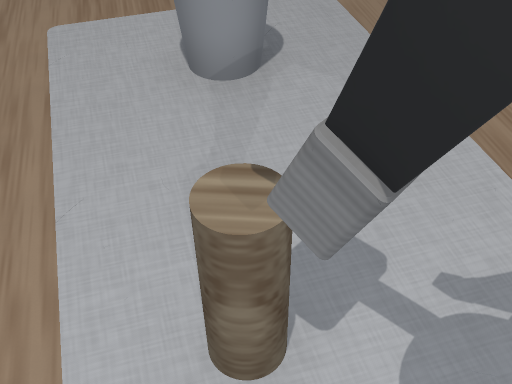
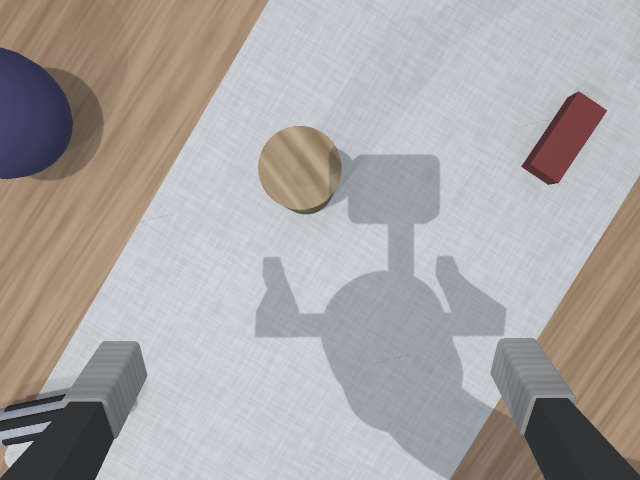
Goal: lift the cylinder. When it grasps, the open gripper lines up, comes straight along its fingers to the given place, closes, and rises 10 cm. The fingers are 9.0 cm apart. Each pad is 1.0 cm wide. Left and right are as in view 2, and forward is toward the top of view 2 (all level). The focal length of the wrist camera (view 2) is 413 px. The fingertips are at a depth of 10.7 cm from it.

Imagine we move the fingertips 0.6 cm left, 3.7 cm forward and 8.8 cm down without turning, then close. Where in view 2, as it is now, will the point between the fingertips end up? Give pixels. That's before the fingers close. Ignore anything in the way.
(306, 219)

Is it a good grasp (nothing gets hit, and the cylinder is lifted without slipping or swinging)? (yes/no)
no

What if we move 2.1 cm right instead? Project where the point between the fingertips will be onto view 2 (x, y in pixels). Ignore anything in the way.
(401, 357)

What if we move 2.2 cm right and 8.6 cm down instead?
(366, 298)
